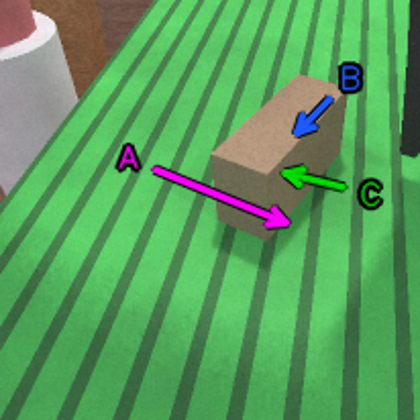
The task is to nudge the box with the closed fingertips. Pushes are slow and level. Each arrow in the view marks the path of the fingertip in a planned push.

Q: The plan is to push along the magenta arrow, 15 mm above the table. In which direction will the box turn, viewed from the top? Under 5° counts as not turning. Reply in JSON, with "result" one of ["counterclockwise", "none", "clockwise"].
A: {"result": "counterclockwise"}
